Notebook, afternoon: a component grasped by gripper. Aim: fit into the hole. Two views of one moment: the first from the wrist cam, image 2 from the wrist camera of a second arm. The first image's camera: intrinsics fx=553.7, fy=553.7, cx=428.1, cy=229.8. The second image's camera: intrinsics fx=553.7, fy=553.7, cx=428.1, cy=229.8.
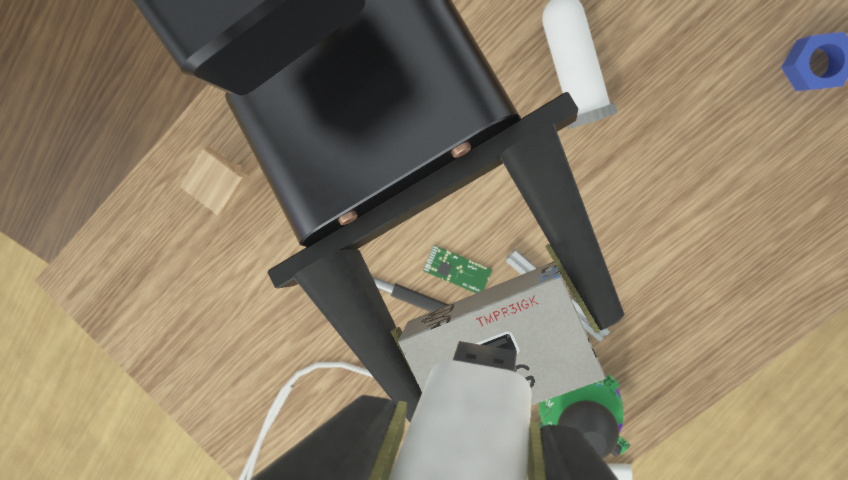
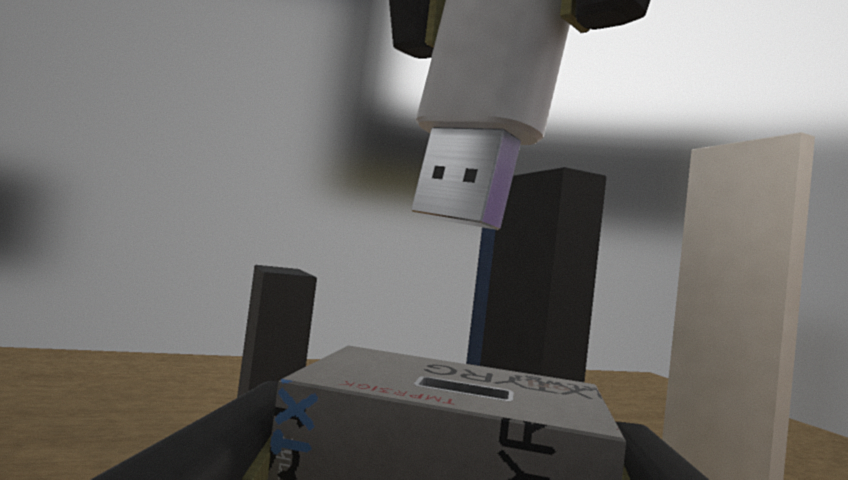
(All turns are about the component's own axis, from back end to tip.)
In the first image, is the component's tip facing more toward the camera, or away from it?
away
